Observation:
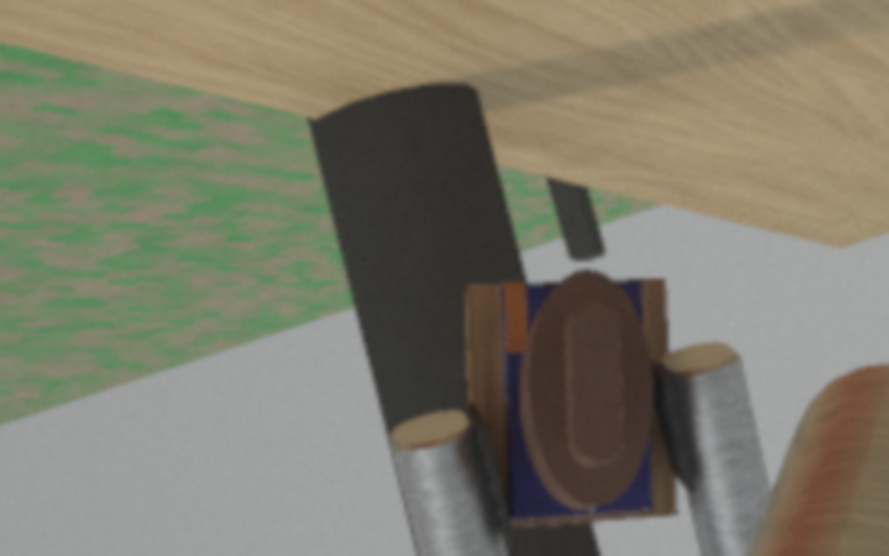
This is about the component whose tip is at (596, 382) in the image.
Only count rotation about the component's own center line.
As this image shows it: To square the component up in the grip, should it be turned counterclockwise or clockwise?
Counterclockwise
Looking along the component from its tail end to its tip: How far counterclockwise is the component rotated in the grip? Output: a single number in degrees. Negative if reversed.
+12.2
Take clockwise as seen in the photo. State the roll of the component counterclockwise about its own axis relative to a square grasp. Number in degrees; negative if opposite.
-12.2
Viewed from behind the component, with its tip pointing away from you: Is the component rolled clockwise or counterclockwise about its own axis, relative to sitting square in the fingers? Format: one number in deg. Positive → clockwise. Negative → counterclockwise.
-12.2
